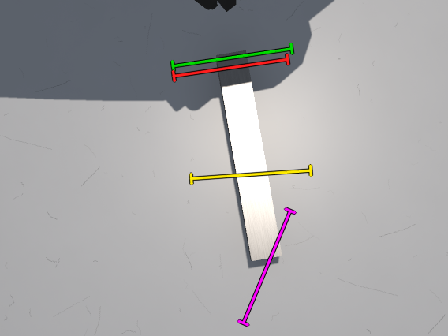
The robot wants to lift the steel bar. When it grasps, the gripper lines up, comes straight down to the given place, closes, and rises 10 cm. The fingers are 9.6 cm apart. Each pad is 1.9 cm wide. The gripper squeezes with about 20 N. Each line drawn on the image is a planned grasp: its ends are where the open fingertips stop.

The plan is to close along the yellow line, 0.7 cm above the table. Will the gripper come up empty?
No.
